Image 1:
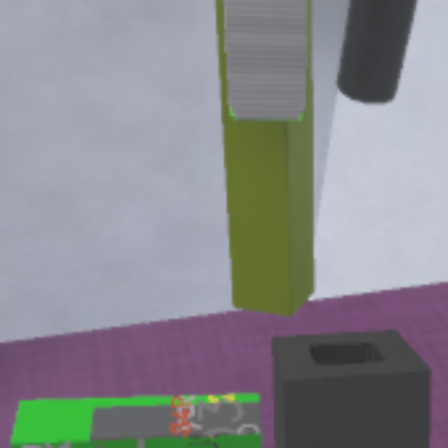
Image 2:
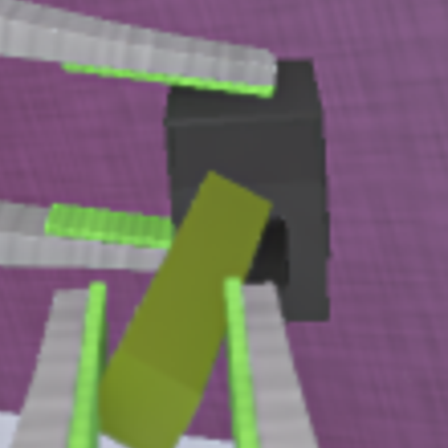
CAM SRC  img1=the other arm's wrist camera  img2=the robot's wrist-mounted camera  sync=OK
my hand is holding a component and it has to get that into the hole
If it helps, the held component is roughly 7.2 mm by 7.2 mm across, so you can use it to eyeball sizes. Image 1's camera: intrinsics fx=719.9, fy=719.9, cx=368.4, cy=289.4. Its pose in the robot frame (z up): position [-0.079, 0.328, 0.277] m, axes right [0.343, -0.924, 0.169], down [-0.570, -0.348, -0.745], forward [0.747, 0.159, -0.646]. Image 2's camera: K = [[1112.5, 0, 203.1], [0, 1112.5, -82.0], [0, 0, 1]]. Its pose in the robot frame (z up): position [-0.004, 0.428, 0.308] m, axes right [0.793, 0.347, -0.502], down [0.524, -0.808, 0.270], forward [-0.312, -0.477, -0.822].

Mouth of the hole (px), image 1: [345, 352]
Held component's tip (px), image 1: [274, 299]
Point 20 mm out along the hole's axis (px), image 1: [344, 186]
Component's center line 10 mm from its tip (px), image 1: [271, 215]
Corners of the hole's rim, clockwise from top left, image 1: [307, 344], [371, 340], [386, 360], [316, 365]
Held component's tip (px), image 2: [226, 215]
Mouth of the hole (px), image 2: [250, 255]
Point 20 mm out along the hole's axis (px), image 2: [253, 361]
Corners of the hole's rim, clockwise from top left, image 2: [210, 223], [285, 218], [289, 287], [215, 291]
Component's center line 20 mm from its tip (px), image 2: [180, 320]
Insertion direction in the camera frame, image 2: [0.03, -0.19, 0.98]
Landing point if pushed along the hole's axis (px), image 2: [227, 184]
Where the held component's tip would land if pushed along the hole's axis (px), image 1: [276, 361]
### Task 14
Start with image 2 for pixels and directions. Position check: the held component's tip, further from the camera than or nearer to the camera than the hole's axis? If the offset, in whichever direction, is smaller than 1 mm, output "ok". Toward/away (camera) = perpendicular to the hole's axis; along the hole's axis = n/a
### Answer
Nearer
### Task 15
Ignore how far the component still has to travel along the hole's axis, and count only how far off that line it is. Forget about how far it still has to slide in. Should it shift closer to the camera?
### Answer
No
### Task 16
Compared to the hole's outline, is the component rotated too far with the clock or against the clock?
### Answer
with
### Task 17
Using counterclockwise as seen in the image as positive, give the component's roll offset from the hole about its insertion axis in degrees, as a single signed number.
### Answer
-29
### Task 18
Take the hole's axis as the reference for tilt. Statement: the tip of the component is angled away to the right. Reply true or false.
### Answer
true
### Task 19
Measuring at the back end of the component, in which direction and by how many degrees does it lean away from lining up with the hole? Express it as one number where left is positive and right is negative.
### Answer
+11°
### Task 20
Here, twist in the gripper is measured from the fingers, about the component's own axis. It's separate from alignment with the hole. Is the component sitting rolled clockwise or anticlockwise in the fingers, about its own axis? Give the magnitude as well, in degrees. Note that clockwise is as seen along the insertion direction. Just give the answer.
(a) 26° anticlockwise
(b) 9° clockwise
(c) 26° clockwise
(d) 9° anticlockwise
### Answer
c
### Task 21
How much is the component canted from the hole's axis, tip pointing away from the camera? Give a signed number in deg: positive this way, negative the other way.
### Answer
0
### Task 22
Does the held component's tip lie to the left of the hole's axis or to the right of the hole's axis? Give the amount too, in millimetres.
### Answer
Left, 2.5 mm
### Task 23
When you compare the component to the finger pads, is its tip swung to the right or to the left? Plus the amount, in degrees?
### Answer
Right, 14°
